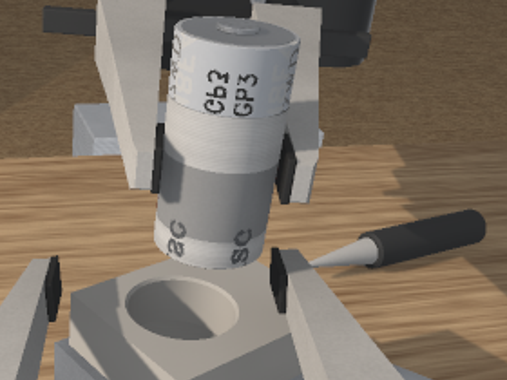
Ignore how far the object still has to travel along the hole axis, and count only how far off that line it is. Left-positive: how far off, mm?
-4.3 mm
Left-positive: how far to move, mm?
4.3 mm
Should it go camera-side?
No.
